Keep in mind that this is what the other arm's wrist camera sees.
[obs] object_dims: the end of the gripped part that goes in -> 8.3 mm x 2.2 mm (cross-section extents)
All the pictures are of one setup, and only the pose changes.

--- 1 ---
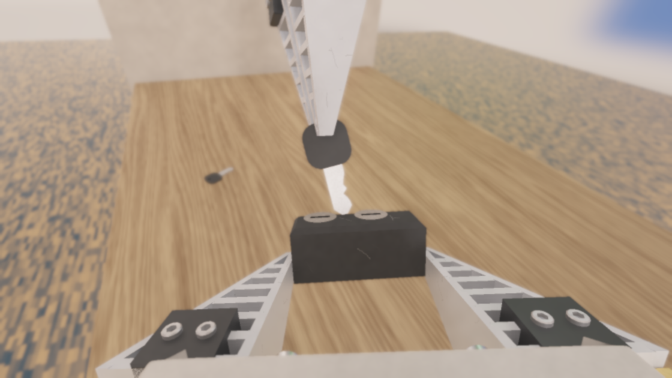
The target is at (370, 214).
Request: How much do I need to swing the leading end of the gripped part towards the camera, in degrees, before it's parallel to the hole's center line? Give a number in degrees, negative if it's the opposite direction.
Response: -10

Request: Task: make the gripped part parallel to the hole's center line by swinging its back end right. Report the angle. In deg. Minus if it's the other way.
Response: 13

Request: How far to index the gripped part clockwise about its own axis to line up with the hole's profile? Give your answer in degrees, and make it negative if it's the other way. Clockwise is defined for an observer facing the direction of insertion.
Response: -3

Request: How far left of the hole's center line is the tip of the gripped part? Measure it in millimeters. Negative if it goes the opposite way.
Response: 11.2

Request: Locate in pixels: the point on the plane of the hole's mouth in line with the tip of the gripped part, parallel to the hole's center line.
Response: (345, 214)

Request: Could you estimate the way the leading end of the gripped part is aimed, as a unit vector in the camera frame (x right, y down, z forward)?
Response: [0.25, 0.97, 0.02]

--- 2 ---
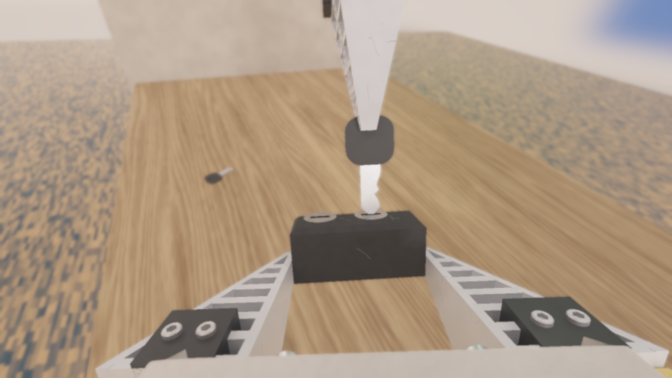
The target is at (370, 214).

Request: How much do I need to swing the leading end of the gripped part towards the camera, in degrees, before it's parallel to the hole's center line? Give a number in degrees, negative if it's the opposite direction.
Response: 0

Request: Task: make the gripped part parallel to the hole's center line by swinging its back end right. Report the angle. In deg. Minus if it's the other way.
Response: 0

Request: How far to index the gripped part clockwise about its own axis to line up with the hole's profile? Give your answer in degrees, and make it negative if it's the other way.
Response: 0

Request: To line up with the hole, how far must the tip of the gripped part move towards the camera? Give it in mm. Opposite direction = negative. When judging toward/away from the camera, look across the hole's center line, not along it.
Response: 0.0

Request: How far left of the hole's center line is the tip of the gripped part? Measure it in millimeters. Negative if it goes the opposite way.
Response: 0.0

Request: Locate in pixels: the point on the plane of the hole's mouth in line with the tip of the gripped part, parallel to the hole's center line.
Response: (370, 214)

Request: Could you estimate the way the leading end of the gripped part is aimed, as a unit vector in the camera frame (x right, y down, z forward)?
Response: [0.05, 0.98, 0.22]
